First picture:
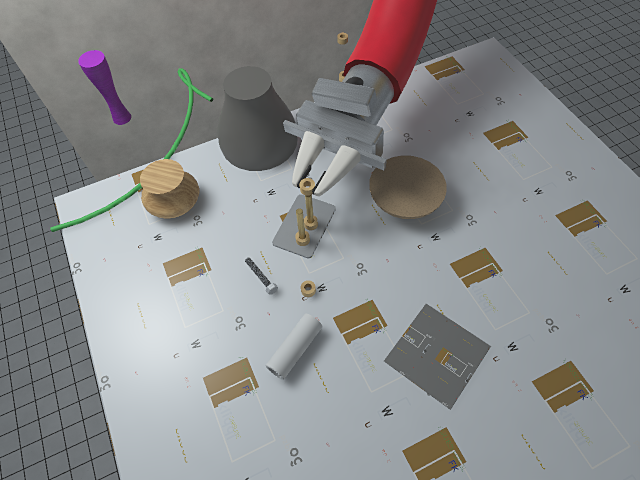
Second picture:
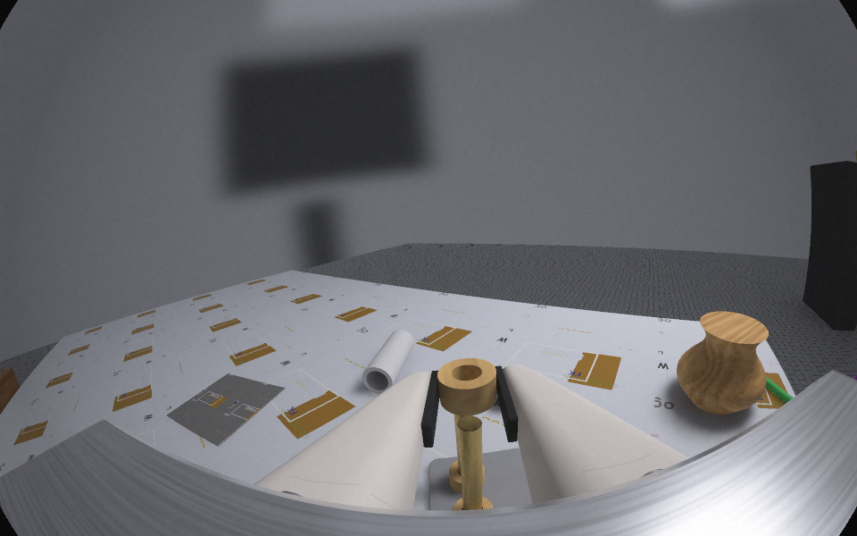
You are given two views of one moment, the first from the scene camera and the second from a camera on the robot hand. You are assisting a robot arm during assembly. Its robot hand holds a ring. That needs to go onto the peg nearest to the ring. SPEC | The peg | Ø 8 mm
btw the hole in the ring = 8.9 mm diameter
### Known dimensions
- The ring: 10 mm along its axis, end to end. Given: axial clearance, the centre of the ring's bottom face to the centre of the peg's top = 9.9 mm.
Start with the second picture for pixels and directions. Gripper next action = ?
It's lined up and straight, so push it straight on.
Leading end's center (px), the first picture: [307, 189]
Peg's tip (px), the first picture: [308, 194]
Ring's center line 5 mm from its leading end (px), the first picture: [307, 186]
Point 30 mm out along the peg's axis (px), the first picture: [306, 178]
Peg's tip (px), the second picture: [469, 422]
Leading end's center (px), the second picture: [468, 398]
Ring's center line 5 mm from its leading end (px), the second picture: [467, 385]
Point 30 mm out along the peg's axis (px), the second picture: [464, 341]
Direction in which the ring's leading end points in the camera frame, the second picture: [0.11, 0.97, 0.20]
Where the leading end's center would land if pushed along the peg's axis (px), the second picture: [469, 422]
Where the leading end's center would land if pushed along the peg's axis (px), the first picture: [308, 194]
